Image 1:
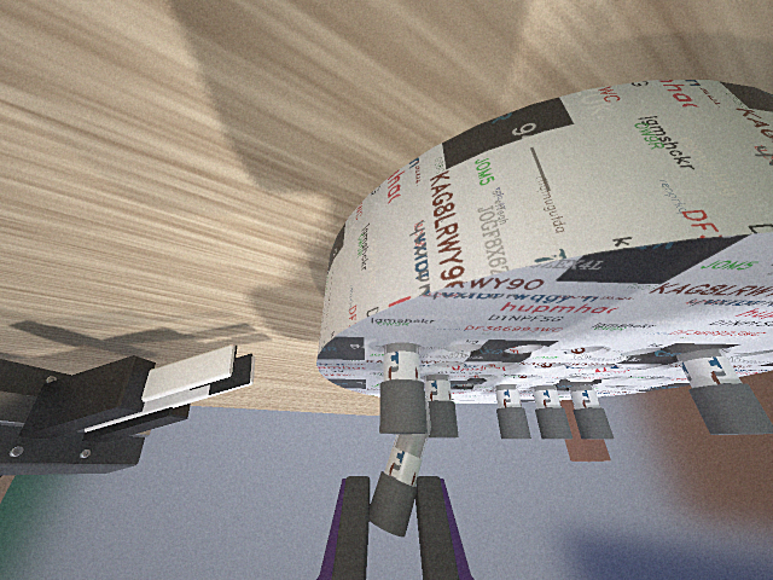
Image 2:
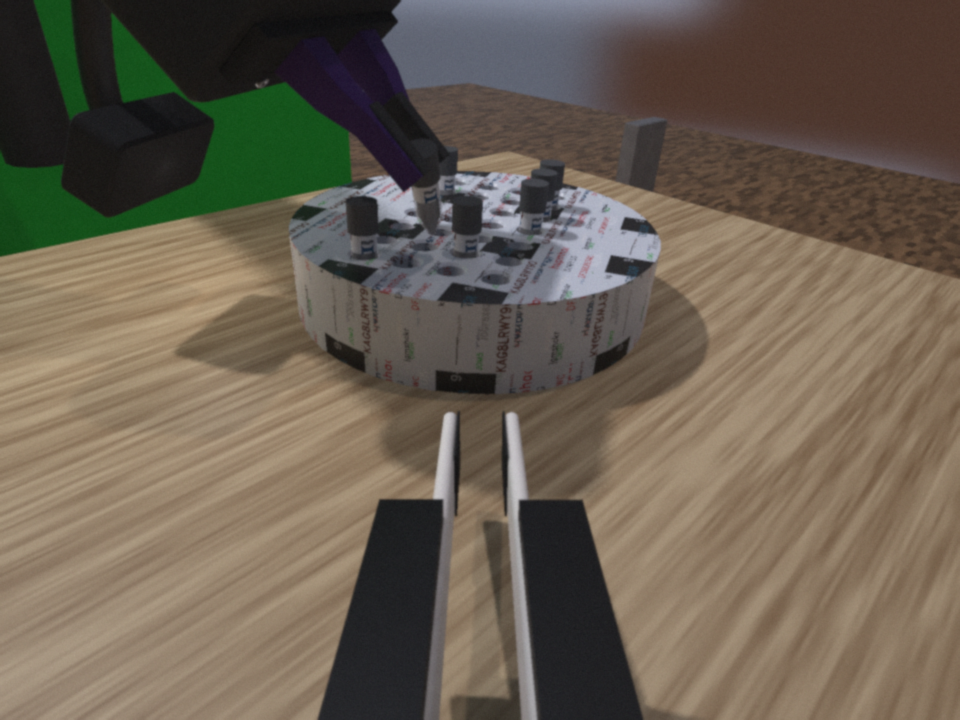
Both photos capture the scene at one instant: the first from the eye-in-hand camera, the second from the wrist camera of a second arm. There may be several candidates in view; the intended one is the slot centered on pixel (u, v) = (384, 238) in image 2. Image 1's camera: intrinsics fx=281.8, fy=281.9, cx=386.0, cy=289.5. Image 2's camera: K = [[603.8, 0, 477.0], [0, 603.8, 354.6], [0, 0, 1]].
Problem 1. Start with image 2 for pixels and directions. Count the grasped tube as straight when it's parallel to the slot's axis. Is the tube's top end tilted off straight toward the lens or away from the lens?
Toward the lens, 19.6 degrees.
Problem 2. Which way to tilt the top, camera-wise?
Away from the camera.
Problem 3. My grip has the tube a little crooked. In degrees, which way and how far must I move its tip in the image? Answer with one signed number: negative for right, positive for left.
7.7°
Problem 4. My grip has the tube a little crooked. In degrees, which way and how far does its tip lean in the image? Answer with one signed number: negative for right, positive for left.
-7.7°
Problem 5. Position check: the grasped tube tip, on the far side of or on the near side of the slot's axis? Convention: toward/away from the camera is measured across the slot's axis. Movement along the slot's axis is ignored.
near side
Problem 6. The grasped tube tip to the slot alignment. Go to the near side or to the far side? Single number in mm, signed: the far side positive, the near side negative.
19.5
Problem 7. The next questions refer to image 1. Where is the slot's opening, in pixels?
(463, 350)
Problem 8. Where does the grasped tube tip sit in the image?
(424, 395)
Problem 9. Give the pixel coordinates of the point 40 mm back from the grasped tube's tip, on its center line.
(389, 513)
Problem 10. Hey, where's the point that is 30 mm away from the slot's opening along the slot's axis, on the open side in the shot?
(477, 455)
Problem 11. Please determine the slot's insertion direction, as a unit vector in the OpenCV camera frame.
[0.00, -0.87, 0.49]
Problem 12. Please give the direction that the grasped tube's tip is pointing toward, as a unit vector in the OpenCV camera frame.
[0.36, -0.81, 0.46]
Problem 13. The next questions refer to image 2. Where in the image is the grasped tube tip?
(432, 233)
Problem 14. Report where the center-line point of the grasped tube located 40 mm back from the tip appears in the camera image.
(420, 156)
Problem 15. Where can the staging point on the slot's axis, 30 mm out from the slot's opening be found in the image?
(382, 175)
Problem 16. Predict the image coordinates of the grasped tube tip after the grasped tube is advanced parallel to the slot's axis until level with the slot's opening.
(432, 254)
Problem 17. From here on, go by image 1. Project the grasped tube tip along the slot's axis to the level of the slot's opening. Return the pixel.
(422, 370)
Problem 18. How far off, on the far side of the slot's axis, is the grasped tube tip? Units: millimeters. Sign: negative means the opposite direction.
25.2
